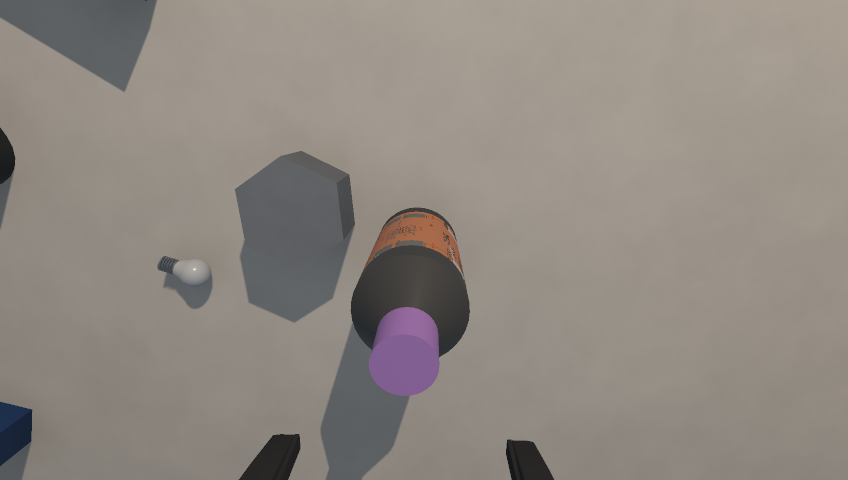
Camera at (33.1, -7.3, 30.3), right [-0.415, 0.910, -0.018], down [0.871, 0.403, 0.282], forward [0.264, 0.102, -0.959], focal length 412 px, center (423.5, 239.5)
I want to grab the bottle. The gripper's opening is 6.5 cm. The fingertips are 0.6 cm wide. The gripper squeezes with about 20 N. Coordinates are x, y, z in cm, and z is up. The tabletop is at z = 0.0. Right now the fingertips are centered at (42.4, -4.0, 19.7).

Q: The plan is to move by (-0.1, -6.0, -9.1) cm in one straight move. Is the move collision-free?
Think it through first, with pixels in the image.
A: Path of the gripper's tip: (403, 443) to (308, 266)
Height above the table: 19.7 cm to 10.6 cm
After 4.5 cm, a finger hits the bottle at (435, 351).
Answer: No.

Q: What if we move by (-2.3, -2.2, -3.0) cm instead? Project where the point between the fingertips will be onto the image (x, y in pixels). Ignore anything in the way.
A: (379, 312)

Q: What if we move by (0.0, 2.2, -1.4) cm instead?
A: (463, 436)

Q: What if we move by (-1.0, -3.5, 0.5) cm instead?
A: (306, 387)

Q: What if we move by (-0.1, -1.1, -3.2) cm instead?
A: (382, 368)

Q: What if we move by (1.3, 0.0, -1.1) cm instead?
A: (390, 447)

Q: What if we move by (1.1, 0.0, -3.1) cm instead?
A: (397, 404)

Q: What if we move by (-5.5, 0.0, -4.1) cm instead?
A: (469, 251)
